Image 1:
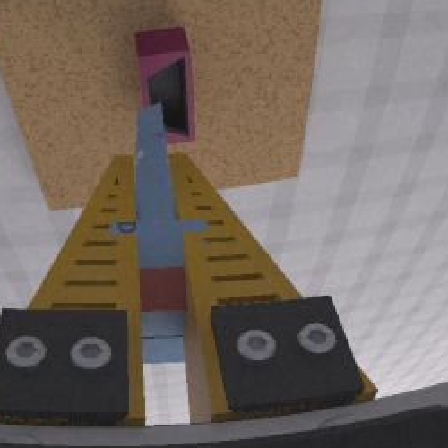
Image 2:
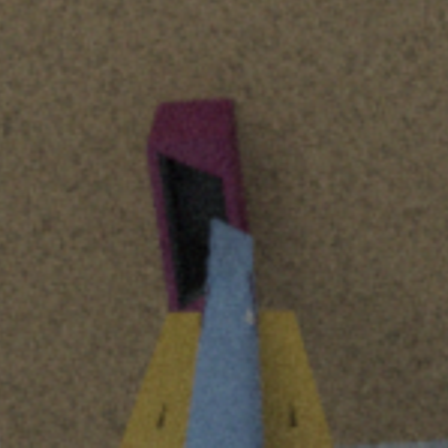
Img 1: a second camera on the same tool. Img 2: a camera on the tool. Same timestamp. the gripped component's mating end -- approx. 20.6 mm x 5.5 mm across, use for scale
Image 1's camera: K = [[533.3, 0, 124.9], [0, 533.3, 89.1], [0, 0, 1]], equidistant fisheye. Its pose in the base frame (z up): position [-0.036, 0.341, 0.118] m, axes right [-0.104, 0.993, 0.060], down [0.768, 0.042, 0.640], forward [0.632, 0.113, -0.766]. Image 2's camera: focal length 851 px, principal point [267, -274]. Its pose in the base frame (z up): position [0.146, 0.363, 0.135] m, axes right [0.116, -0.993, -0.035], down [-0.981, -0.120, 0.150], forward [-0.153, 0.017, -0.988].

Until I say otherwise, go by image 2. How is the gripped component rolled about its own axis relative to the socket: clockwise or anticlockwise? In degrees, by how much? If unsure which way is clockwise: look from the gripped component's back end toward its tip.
6 degrees clockwise

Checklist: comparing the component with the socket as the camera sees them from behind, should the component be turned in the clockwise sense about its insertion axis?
No

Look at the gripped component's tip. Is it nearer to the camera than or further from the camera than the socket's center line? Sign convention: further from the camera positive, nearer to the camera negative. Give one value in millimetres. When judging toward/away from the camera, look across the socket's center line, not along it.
-1.4

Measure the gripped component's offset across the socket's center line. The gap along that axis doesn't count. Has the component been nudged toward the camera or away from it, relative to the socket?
Toward it

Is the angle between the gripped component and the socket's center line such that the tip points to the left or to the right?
left

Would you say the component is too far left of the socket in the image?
No

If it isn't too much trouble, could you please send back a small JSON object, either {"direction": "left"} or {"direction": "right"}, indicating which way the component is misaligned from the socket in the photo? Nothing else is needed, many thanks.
{"direction": "right"}
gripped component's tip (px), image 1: [148, 133]
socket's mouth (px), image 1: [168, 101]
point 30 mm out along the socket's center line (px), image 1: [185, 194]
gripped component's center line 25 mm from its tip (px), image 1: [153, 217]
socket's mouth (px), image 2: [198, 230]
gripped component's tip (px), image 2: [233, 280]
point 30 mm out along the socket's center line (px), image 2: [169, 417]
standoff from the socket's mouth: 10.1 mm
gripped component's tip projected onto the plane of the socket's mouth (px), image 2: [238, 227]
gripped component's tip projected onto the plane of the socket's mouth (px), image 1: [144, 104]

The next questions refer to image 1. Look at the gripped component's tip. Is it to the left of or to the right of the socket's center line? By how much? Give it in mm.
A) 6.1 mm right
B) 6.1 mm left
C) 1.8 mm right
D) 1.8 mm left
B

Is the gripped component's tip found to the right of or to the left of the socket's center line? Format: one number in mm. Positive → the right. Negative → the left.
-6.1
